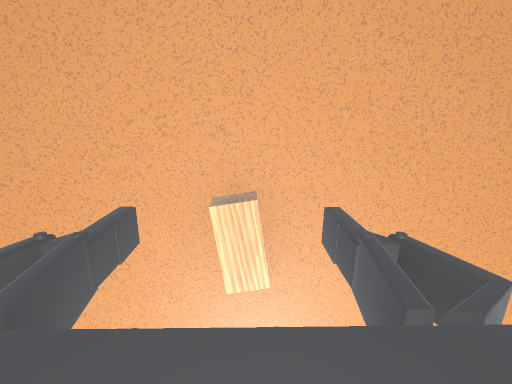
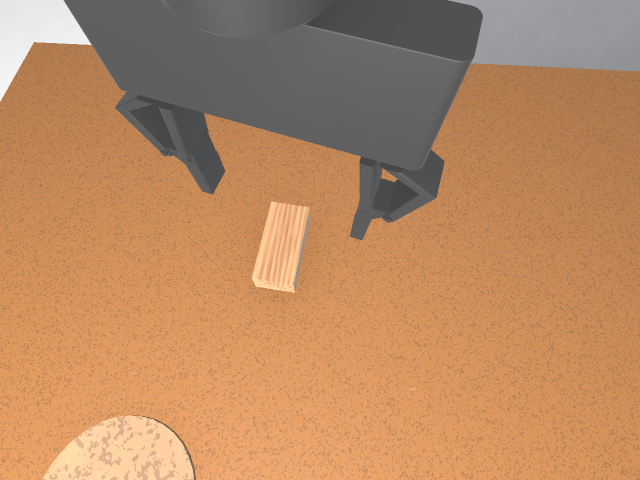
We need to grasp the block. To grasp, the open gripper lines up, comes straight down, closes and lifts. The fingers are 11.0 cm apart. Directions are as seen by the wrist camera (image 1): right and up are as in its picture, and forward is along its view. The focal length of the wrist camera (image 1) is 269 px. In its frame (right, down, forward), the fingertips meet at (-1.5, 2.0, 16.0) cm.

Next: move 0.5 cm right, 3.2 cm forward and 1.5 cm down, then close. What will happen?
It's held firmly, and lifts cleanly.
